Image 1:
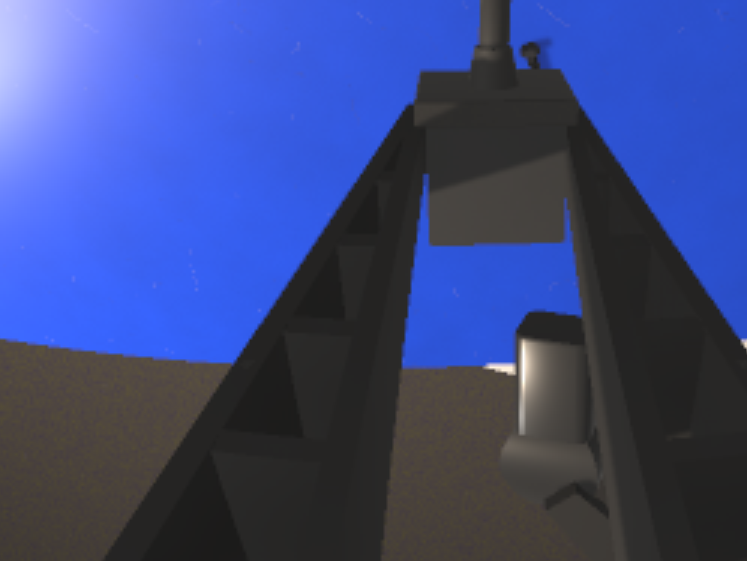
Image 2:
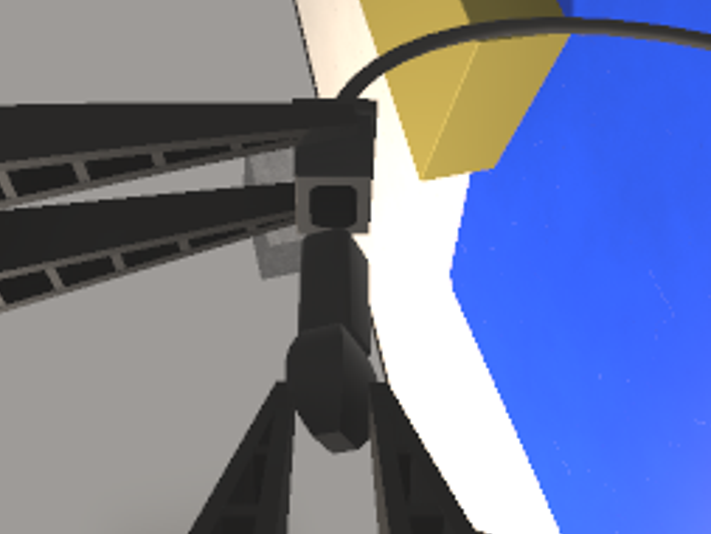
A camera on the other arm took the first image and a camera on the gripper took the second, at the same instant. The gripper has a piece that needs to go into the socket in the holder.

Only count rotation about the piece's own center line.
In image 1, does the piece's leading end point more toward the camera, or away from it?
toward

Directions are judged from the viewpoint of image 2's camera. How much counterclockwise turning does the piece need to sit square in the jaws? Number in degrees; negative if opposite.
-23

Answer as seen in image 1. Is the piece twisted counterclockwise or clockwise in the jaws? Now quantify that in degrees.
clockwise, 23°
